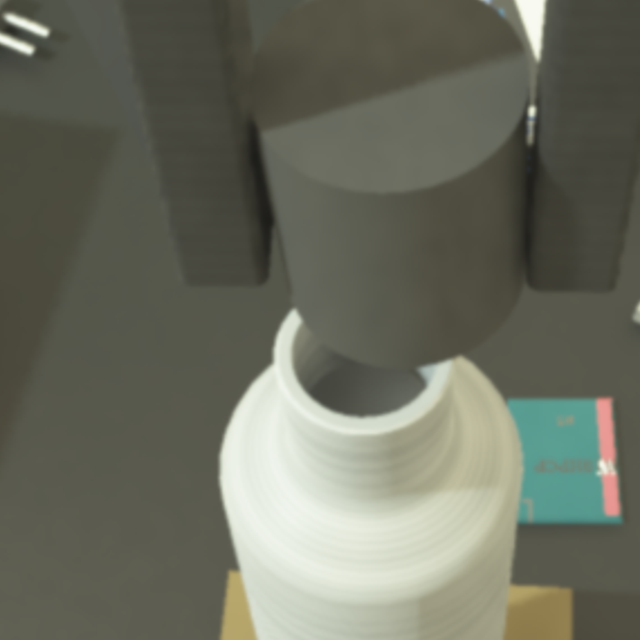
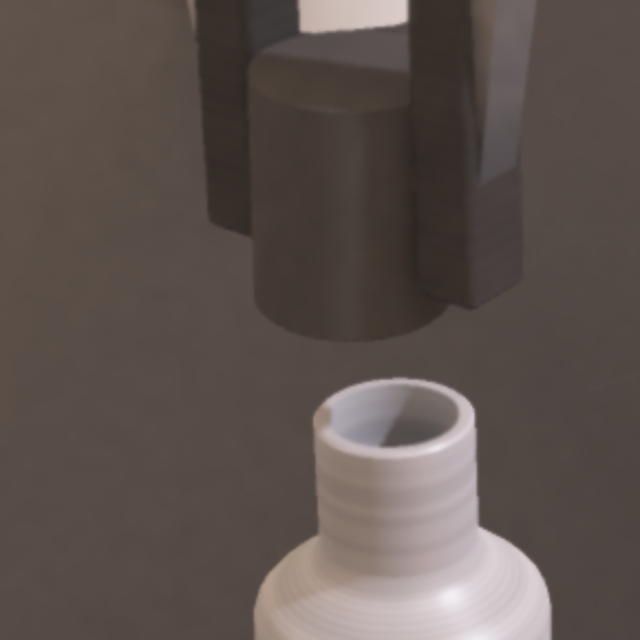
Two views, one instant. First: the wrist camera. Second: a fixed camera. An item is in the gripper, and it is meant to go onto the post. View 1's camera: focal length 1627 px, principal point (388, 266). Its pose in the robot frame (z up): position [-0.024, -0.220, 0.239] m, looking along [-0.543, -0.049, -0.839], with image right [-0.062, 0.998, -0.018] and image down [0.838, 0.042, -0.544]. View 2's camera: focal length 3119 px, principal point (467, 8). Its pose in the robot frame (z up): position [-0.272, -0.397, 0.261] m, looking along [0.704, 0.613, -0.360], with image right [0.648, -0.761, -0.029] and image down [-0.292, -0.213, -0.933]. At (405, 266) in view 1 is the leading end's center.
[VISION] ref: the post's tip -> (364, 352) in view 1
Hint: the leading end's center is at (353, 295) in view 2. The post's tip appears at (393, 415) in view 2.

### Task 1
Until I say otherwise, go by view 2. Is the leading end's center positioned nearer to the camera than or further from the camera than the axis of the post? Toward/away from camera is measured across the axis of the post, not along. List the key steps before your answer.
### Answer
View 2: leading end at (353, 295), post at (393, 415)
View 1: leading end at (405, 266), post at (364, 352)
Let g be the gap along the axis, d the offset away from view 2's camera, and s the offset to the right in view 2
s ≈ -3.1 mm
In view 2 it looks 10.8 mm out along the axis: 0.88 g + 0.48 d = 10.8
In view 1 it looks 6.2 mm out along the axis: 0.5 g - 0.7 d - 0.51 s = 6.2
Solving: g = 11.4 mm, d = 1.6 mm
=> further

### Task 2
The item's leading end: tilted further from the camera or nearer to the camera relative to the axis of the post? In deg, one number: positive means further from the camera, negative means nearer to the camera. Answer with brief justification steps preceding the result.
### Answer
Leading end at (353, 295)
20 mm back along its center line: (351, 89)
If it were straight, that would be at (344, 87)
The difference has a component of 2.3 px nearer to the camera
At about 4.41 px/mm, that's 2.3 / 4.41 = 0.5 mm
Its rear end leans asin(0.5 / 20) = 1° that way, so its leading end points further from the camera
=> 1

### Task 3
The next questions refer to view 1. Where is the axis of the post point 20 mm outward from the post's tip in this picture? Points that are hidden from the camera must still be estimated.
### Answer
(356, 209)

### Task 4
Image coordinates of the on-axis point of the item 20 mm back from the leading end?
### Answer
(390, 97)

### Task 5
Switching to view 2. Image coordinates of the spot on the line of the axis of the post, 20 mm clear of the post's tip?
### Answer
(385, 213)

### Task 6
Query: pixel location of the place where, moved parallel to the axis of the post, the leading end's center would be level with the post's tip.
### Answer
(359, 408)

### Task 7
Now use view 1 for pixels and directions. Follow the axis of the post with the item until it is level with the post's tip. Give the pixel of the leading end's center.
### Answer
(406, 343)
